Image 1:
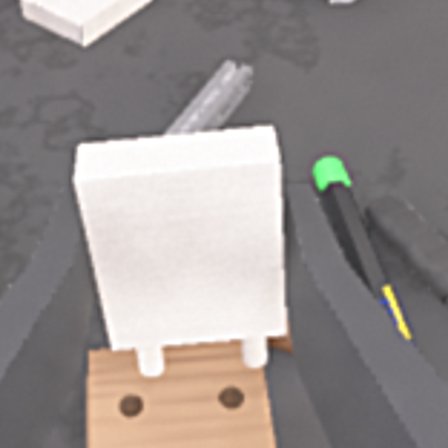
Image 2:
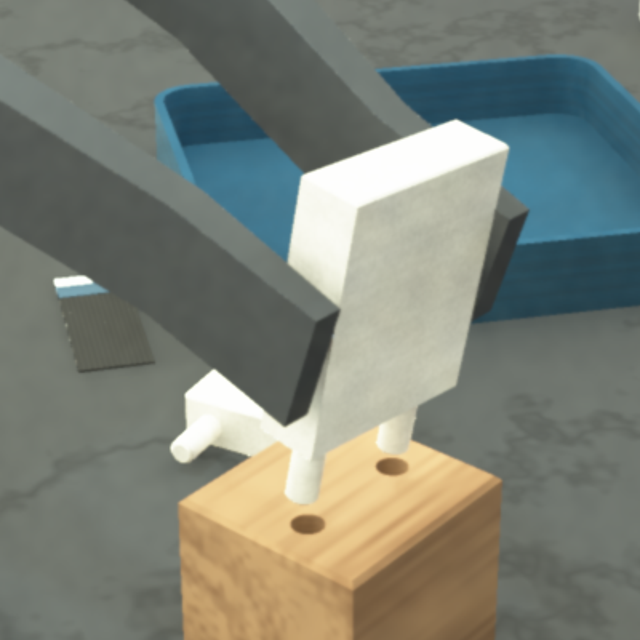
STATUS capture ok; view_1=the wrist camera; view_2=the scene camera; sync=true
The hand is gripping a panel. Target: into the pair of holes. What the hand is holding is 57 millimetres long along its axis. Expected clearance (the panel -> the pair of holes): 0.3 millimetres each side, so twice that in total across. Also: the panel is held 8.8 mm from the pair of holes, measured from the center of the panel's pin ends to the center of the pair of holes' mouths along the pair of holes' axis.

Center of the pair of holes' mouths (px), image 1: (181, 401)
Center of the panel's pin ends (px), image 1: (203, 364)
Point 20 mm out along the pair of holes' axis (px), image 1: (178, 351)
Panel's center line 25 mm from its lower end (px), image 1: (192, 282)
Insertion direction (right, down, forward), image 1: [0.03, 0.71, 0.71]
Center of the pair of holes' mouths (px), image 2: (351, 494)
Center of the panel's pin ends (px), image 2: (348, 471)
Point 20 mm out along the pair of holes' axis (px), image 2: (351, 391)
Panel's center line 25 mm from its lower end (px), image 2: (373, 342)
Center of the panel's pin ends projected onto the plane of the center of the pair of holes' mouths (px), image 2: (347, 516)
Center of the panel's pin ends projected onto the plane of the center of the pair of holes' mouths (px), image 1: (204, 385)

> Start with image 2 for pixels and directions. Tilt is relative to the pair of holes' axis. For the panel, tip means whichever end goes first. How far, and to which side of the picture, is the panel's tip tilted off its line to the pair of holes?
9° to the left

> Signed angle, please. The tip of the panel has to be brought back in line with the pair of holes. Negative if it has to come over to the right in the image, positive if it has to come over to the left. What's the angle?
-9°

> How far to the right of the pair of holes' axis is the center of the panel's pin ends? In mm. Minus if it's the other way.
-1

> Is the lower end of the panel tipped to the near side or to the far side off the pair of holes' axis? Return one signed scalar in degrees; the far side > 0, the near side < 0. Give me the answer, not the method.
3

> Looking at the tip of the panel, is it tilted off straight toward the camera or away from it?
Away

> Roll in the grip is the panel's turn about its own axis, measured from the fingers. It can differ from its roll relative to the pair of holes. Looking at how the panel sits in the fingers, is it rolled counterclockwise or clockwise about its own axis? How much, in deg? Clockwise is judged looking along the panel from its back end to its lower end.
2° counterclockwise

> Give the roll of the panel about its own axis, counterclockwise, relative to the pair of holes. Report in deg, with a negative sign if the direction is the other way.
-2

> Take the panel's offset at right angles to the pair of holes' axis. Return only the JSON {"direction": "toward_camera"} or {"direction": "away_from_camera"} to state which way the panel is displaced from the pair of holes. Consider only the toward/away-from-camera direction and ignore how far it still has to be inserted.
{"direction": "toward_camera"}
